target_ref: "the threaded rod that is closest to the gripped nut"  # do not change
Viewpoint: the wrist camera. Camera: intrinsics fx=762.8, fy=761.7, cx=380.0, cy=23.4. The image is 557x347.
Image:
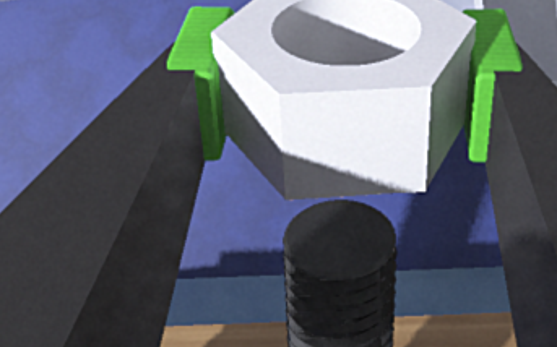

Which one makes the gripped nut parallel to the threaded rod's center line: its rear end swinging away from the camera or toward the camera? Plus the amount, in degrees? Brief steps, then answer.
If it were straight, the gripped nut would be seen about 56° from end-on
It's seen about 53° from end-on
Its rear end leans 56 - 53 = 3° toward the camera, so its leading end points away from the camera
Final answer: Away, 3°
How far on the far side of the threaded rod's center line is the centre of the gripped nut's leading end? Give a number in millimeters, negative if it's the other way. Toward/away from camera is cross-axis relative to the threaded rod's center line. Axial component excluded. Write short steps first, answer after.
Leading end at (347, 124), threaded rod at (339, 233)
Gap along the axis ≈ 25.2 mm
Pushed straight on, it lands at (347, 252)
Its miss has a component of 19.1 px toward the camera
Scale that way ≈ 4.17 px/mm
Offset = 19.1 / 4.17 = 4.6 mm
Final answer: -4.6
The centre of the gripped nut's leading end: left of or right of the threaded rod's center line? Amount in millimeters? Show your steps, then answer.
Leading end at (347, 124), threaded rod at (339, 233)
Gap along the axis ≈ 25.2 mm
Pushed straight on, it lands at (347, 252)
Its miss has a component of 7.1 px right
Scale that way ≈ 5.97 px/mm
Offset = 7.1 / 5.97 = 1.2 mm
Final answer: Right, 1.2 mm
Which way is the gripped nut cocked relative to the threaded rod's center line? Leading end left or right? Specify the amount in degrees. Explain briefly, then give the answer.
Leading end at (347, 124)
10 mm back along its center line: (346, 68)
If it were straight, that would be at (347, 67)
The difference has a component of 0.5 px left
At about 6.93 px/mm, that's 0.5 / 6.93 = 0.1 mm
Its rear end leans asin(0.1 / 10) = 1° that way, so its leading end points right
Final answer: Right, 1°
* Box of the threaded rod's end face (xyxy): [286, 199, 393, 272]
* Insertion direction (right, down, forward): [-0.02, 0.90, 0.44]
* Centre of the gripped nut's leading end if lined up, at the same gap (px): (339, 108)
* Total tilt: 3°
